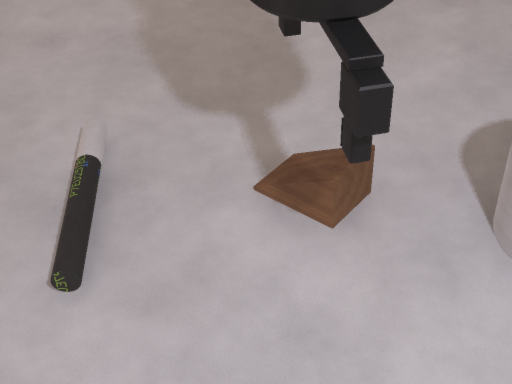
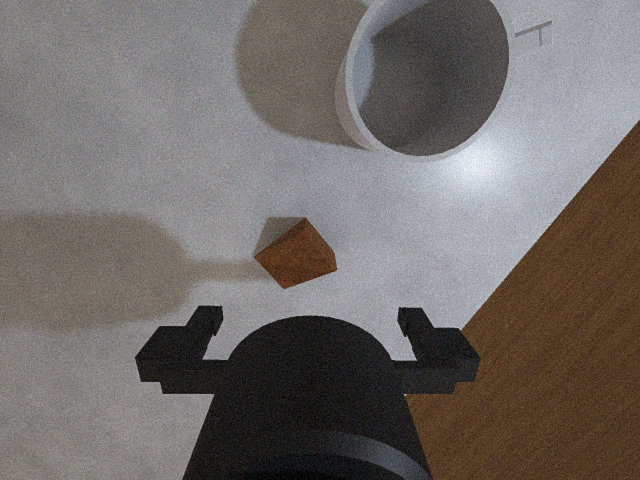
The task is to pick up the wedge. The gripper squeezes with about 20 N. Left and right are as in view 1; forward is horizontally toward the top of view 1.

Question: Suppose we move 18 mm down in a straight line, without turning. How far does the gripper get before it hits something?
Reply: All the way
